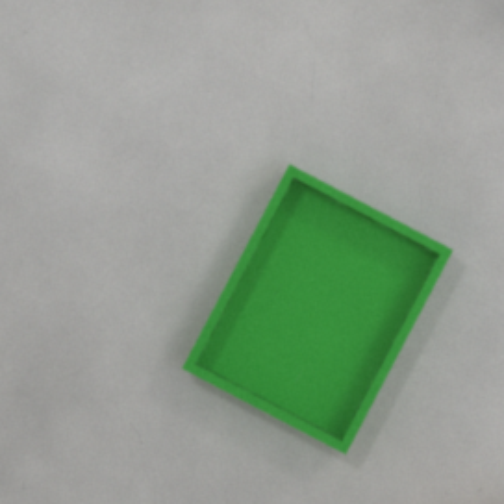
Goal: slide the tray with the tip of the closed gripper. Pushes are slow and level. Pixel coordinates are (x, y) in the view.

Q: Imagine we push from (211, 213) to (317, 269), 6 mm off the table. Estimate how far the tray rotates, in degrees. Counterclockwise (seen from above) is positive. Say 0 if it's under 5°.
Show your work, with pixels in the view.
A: In the view, it goes mostly right.
The center of mass is at (317, 309).
The push's line passes above the center of mass.
Pushing right, above the center of mass, turns it clockwise.
Answer: -21
